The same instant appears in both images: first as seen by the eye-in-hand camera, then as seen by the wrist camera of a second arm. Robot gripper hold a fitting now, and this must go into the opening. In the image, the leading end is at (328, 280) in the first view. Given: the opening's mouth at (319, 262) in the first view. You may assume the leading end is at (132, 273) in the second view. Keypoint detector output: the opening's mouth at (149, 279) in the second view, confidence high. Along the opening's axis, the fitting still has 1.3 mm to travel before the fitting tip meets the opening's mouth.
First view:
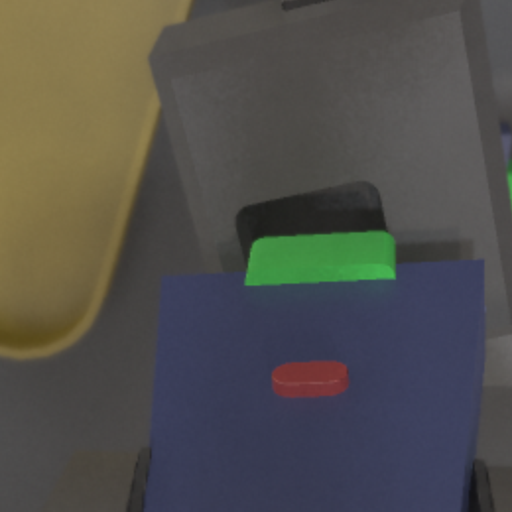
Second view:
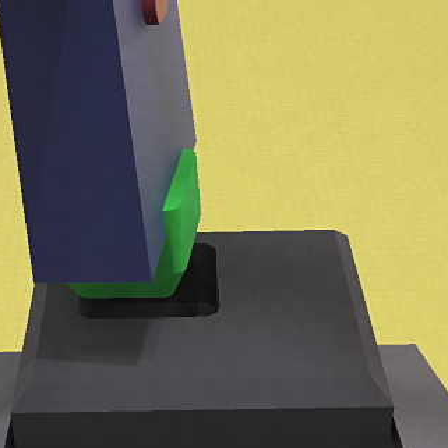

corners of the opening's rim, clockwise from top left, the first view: (230, 208), (376, 177), (404, 313), (265, 341)
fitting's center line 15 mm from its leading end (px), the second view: (116, 152)
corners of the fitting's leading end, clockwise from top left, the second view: (97, 250), (185, 249), (172, 297), (77, 298)
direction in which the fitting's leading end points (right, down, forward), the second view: [0.11, 0.79, 0.60]
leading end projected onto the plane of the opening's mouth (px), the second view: (133, 282)
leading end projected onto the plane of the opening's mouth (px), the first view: (328, 276)

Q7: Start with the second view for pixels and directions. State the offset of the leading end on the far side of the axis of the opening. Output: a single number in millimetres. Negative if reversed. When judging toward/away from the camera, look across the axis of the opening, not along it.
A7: -1

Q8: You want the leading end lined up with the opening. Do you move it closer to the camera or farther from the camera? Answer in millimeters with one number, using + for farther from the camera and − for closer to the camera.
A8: 1

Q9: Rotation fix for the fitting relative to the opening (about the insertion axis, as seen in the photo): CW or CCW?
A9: CCW

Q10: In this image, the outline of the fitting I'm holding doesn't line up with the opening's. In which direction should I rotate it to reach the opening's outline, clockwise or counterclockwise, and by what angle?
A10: Counterclockwise, 9°.

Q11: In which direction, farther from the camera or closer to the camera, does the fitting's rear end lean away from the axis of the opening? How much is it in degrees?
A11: 2° farther

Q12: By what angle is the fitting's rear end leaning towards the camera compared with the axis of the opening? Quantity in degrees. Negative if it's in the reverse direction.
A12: -2

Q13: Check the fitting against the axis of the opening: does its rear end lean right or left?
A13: left

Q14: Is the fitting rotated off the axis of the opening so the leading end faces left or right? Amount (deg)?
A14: 4° right
